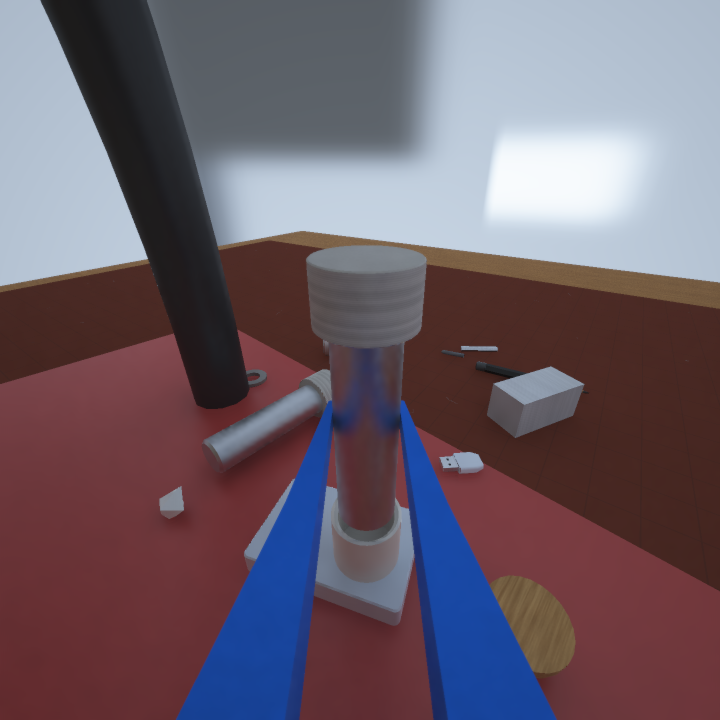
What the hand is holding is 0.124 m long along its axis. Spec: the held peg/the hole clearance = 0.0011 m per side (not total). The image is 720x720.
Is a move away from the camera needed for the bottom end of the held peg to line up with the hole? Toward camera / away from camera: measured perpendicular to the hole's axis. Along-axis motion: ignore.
yes
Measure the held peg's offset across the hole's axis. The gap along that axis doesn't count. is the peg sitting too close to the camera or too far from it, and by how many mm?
too close to the camera, 5.7 mm
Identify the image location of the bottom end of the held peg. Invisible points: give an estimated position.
(366, 508)
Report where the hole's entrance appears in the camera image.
(366, 512)
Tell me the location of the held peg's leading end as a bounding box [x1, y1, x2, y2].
[342, 488, 390, 529]
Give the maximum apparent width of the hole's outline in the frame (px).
57 px
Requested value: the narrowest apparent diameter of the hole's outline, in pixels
49 px
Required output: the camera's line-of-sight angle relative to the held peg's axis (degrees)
38°
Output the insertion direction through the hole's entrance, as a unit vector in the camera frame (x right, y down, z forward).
[0.00, 0.87, 0.49]
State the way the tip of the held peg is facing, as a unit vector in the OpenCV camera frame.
[0.00, 0.87, 0.49]
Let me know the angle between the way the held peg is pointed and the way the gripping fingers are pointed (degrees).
90°
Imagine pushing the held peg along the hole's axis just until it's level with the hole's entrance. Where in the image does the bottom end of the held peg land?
(366, 521)
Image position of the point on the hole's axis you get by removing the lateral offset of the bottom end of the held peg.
(366, 498)
